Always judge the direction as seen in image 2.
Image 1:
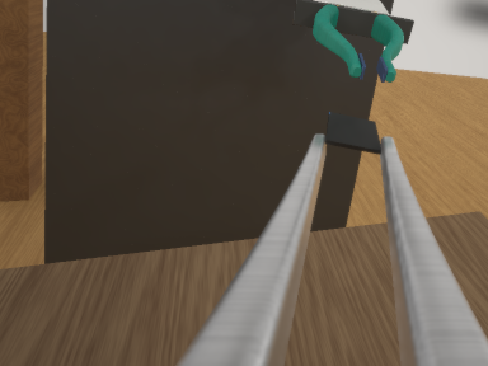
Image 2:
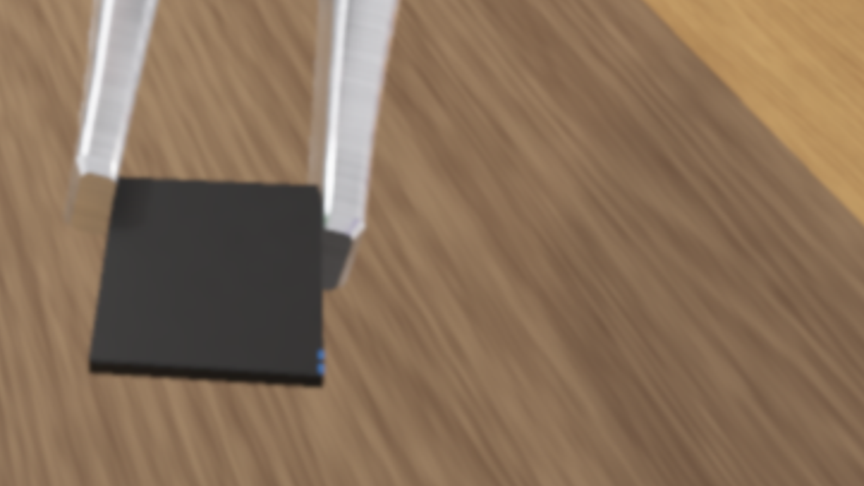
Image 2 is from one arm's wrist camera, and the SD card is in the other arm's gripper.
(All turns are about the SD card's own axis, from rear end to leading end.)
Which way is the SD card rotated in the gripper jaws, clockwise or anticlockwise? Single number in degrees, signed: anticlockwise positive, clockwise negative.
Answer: +11.5
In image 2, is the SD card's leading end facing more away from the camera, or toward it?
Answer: toward
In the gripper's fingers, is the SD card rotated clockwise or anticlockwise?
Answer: anticlockwise
